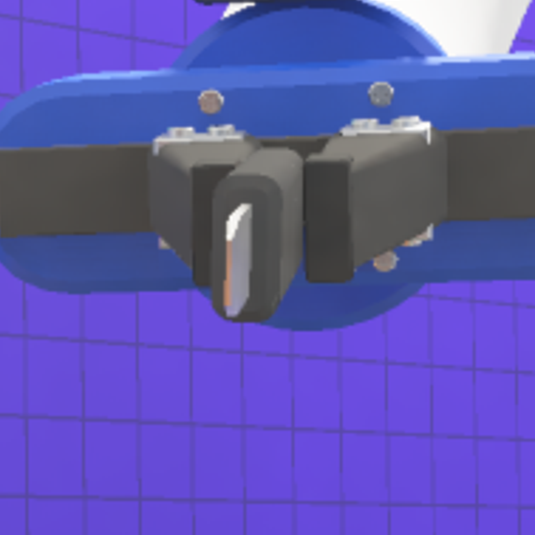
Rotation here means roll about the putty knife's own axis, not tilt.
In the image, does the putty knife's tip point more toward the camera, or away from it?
Toward
